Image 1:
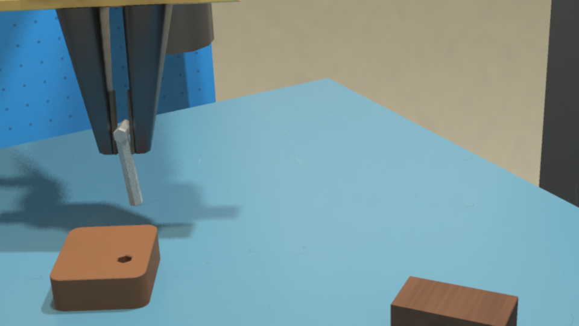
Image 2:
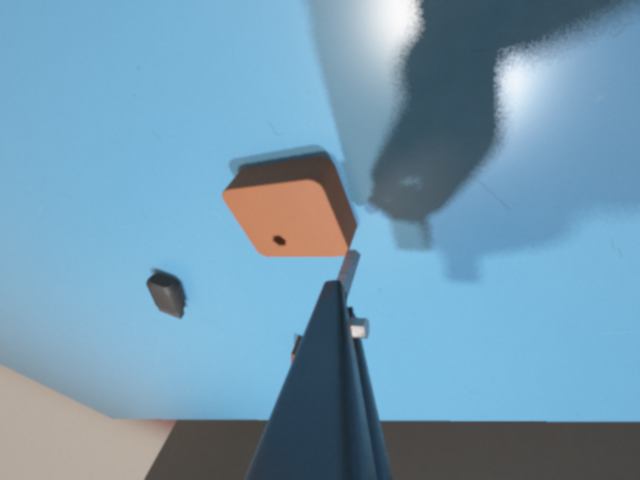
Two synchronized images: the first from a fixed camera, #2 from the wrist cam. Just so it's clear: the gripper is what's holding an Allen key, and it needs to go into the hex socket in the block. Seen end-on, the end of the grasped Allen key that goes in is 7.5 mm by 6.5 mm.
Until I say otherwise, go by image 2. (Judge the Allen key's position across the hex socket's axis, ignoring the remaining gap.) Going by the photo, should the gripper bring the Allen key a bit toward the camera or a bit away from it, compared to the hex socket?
A bit away from the camera, 26.5 mm.

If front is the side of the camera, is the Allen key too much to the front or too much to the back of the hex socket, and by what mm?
Too much to the front, 26.5 mm.

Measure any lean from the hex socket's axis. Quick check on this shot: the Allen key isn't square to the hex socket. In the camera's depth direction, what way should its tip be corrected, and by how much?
Toward the camera, 7°

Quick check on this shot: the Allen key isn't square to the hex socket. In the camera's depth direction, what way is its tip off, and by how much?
Away from the camera, 7°

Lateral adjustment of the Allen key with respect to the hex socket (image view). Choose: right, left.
Left

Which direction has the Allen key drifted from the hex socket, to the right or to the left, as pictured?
It has drifted to the right.
